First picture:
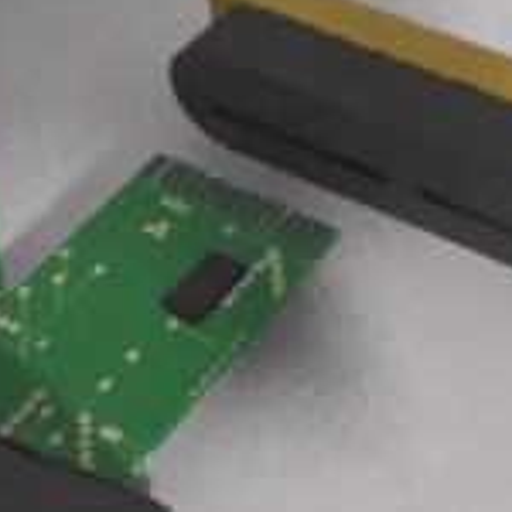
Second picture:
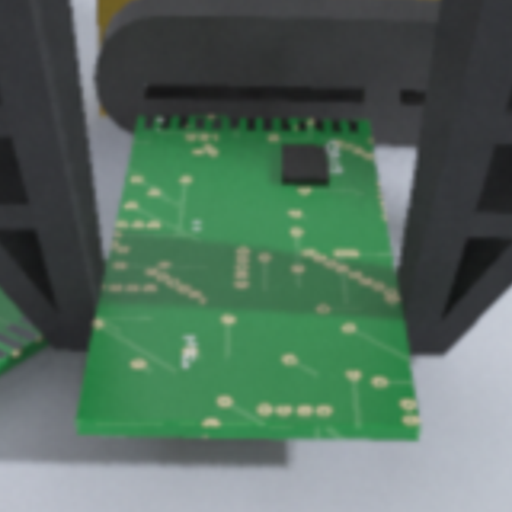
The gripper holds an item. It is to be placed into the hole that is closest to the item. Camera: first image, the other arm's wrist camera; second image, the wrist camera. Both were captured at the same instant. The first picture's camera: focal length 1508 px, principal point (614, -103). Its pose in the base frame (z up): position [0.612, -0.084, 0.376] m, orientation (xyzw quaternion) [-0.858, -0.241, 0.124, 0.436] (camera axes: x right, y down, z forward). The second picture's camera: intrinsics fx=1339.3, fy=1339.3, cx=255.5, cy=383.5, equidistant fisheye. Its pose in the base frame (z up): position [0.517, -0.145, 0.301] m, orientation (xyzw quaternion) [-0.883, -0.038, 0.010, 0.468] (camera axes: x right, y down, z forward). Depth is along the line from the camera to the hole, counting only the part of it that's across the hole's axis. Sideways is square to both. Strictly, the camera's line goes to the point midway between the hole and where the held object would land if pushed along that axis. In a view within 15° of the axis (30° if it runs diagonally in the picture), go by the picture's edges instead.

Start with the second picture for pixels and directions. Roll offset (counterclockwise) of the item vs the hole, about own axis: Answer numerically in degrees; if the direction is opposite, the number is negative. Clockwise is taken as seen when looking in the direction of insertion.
0
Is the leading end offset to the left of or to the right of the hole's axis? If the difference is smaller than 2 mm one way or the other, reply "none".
none
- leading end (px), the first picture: (247, 193)
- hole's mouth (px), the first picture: (295, 142)
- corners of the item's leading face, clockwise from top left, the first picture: (159, 151), (338, 228), (340, 237), (161, 160)
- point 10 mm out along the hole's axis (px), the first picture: (245, 194)
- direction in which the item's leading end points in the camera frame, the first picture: [0.46, -0.52, 0.72]
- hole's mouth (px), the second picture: (254, 93)
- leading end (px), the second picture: (253, 123)
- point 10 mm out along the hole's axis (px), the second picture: (253, 124)
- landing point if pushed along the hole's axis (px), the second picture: (254, 93)
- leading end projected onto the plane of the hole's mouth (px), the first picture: (296, 142)
